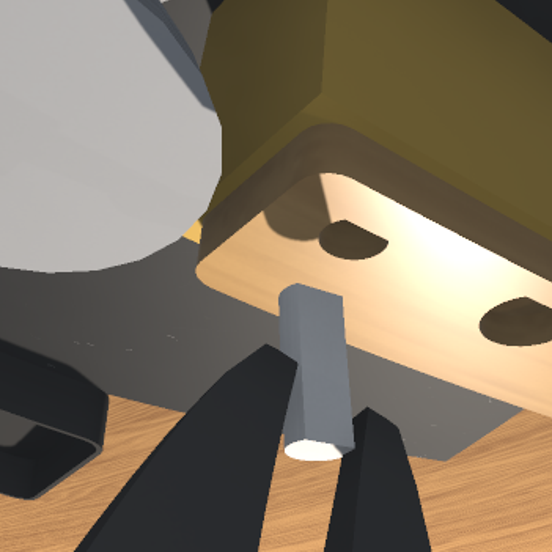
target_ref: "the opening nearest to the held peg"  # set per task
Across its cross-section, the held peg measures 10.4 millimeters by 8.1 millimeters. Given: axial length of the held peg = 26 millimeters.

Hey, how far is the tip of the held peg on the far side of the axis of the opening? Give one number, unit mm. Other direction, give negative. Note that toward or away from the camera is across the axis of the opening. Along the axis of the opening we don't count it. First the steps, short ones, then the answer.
Tip at (310, 297), opening at (353, 240)
Gap along the axis ≈ 8.5 mm
Pushed straight in, it lands at (312, 254)
Its miss has a component of 15.5 px farther from the camera
Scale that way ≈ 3.47 px/mm
Offset = 15.5 / 3.47 = 4.5 mm
Final answer: 4.5
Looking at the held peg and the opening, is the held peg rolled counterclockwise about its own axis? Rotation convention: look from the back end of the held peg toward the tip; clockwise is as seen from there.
yes
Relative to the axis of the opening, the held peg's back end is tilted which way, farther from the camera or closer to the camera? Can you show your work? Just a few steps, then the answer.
Tip at (310, 297)
20 mm back along its center line: (317, 412)
If it were straight, that would be at (307, 410)
The difference has a component of 2.3 px farther from the camera
At about 2.7 px/mm, that's 2.3 / 2.7 = 0.9 mm
Its back end leans asin(0.9 / 20) = 3° that way, so its tip points closer to the camera
Final answer: farther
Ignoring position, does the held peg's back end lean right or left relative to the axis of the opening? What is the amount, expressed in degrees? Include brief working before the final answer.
Tip at (310, 297)
20 mm back along its center line: (317, 412)
If it were straight, that would be at (307, 410)
The difference has a component of 9.2 px right
At about 6.69 px/mm, that's 9.2 / 6.69 = 1.4 mm
Its back end leans asin(1.4 / 20) = 4° that way, so its tip points left
Final answer: right, 4°
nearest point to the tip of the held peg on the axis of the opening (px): (353, 283)
